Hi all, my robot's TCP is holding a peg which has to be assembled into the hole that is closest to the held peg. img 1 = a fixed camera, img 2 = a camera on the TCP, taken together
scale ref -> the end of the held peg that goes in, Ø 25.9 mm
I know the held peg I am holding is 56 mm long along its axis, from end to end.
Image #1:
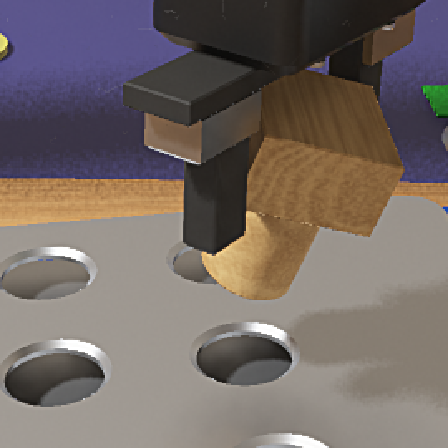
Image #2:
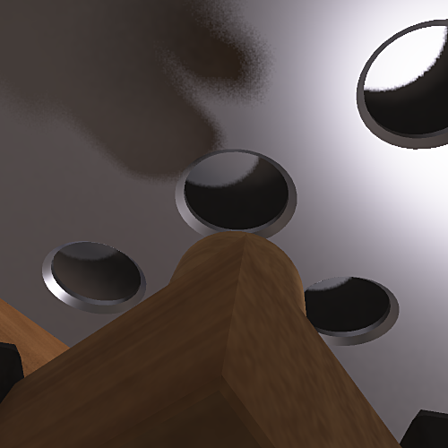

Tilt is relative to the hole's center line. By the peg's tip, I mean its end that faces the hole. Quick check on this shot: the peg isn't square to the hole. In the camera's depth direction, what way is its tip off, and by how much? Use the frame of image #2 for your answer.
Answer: Away from the camera, 21°
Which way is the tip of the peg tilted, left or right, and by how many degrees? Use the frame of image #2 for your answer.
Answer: Right, 4 degrees
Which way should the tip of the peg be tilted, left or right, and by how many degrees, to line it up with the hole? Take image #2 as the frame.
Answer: Left, 4 degrees
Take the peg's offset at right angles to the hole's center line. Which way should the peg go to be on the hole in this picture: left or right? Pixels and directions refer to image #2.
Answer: left
